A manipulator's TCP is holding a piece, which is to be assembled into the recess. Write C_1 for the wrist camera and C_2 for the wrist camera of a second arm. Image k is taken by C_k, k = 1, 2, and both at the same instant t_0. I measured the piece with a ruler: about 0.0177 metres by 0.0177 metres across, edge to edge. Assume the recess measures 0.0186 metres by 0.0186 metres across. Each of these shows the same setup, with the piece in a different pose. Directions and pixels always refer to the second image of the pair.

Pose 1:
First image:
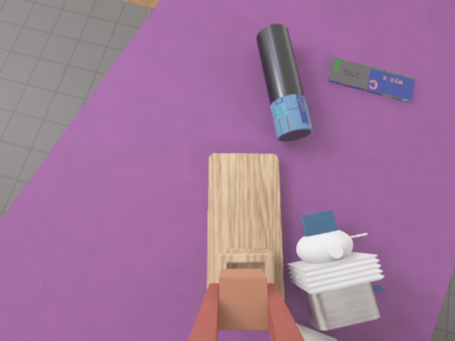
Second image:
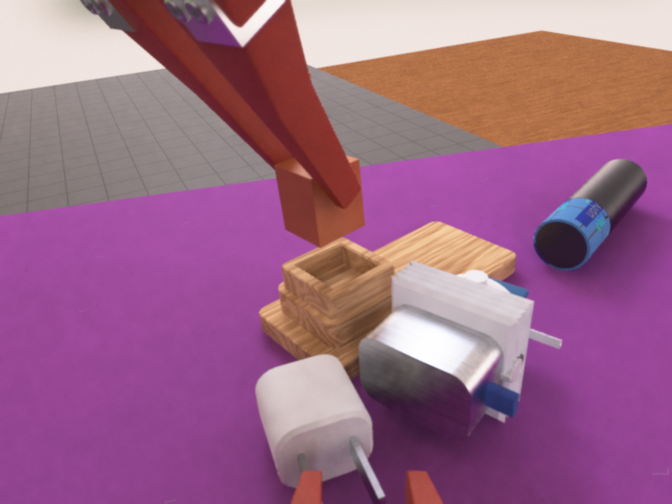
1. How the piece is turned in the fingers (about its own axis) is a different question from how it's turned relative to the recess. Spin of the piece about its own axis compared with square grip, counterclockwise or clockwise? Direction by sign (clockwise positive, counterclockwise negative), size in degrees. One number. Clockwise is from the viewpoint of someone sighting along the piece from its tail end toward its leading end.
0
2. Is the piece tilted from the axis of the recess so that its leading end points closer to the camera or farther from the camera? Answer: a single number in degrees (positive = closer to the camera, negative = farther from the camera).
0
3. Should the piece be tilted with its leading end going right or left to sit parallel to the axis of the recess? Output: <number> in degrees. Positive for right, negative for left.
-2
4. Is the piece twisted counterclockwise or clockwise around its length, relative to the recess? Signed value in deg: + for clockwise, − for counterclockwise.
0
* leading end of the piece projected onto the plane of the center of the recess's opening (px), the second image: (327, 261)

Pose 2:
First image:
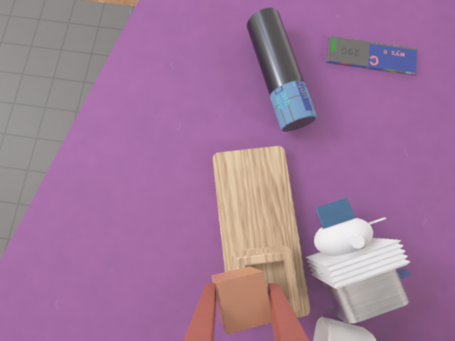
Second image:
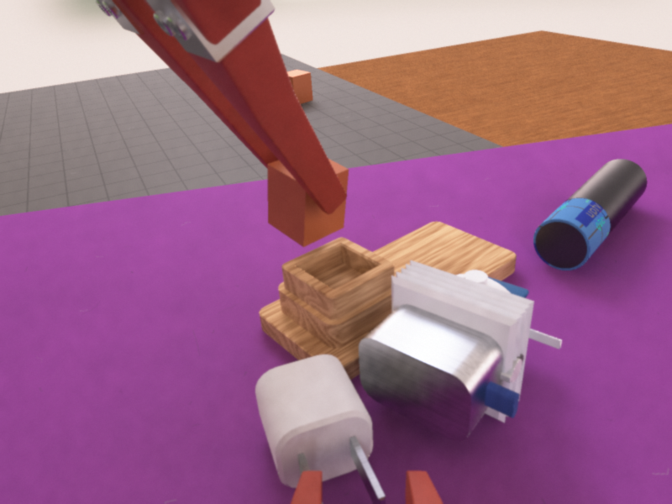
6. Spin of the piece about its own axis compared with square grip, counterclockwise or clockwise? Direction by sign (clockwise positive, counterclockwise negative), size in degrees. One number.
-11
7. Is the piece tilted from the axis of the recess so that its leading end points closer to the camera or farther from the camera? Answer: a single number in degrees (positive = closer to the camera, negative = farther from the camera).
-6
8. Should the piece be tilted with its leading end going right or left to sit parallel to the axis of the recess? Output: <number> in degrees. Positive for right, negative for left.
7
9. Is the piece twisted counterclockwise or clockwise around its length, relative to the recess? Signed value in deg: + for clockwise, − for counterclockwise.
-4
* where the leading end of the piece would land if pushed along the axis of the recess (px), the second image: (308, 247)

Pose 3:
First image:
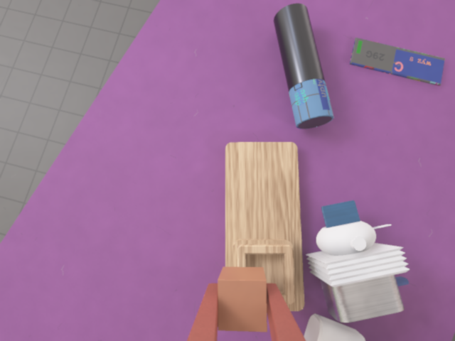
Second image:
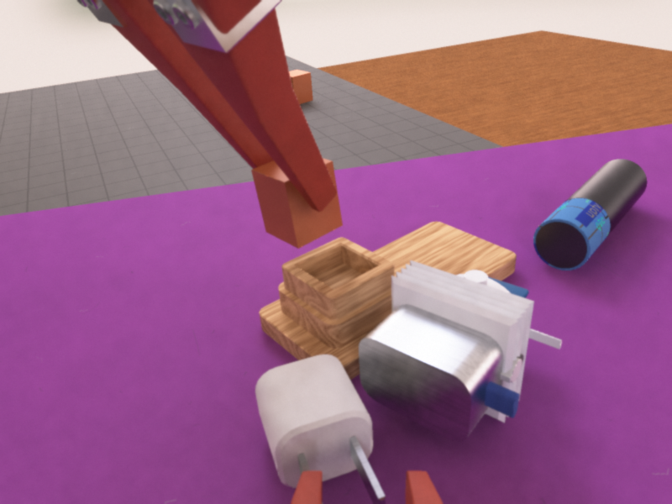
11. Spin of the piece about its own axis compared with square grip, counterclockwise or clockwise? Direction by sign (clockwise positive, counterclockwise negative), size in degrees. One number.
0
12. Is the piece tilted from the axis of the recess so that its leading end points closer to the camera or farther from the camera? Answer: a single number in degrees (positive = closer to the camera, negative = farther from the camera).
1
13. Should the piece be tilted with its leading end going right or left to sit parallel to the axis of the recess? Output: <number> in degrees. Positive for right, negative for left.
-5
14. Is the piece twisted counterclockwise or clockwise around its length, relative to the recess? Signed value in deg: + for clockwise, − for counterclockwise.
0
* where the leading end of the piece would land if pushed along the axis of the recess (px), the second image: (306, 256)

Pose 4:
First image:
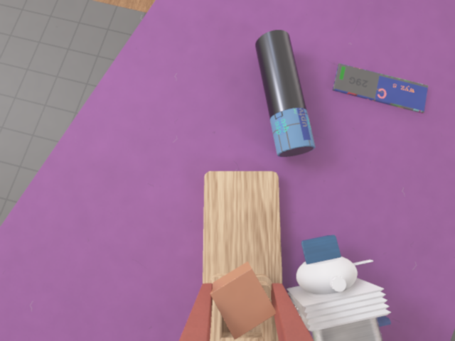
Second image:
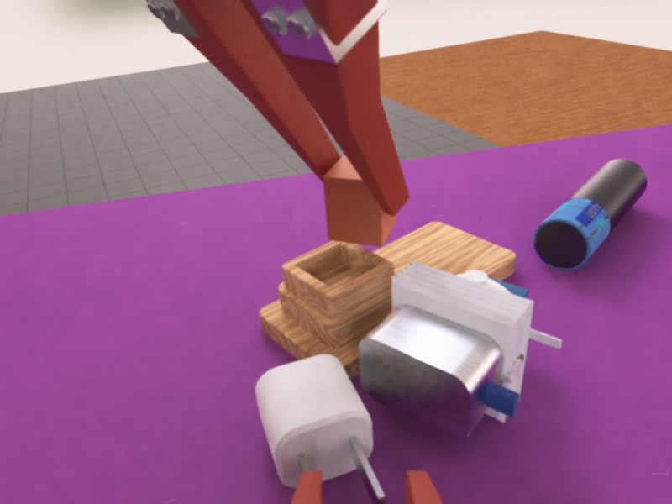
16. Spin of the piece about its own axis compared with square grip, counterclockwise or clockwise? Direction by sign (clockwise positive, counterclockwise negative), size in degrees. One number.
-30
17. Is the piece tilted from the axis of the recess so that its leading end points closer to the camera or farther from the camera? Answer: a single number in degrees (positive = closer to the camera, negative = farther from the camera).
0
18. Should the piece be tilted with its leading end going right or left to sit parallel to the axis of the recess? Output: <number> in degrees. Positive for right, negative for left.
0
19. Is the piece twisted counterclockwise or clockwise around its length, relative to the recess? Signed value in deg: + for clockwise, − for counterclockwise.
-30
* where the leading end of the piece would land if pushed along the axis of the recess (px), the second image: (363, 249)
